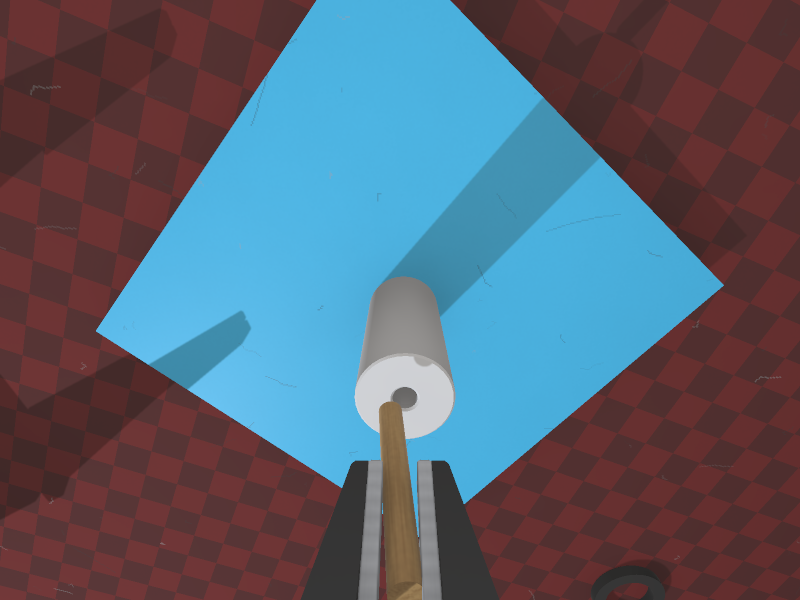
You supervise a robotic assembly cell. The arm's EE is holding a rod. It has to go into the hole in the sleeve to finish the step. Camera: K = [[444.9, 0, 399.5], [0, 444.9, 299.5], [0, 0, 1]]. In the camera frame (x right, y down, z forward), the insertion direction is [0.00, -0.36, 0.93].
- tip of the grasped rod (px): [390, 411]
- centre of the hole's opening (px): [405, 399]
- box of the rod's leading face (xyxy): [378, 401, 401, 420]
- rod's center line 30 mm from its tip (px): [403, 567]
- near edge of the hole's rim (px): [405, 388]
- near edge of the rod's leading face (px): [390, 401]
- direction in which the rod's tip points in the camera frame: [-0.07, -0.36, 0.93]
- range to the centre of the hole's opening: 8.8 cm
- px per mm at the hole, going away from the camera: 4.4
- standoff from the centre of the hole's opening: 6.7 mm
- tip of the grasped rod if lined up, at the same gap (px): [405, 420]
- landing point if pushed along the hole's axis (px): [391, 390]
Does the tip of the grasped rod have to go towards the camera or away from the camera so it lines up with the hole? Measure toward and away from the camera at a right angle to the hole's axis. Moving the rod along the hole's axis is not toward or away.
away
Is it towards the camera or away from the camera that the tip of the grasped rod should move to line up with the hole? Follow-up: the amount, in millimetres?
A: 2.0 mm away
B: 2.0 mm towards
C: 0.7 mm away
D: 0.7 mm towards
A
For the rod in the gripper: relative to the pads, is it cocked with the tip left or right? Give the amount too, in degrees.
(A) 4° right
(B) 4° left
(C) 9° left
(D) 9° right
B
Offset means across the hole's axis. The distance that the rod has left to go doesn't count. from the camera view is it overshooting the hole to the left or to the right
to the left
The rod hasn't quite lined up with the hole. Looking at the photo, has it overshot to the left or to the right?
It has overshot to the left.
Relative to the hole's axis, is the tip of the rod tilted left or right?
left
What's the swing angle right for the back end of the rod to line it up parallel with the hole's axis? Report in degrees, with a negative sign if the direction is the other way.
-4
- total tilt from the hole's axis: 4°
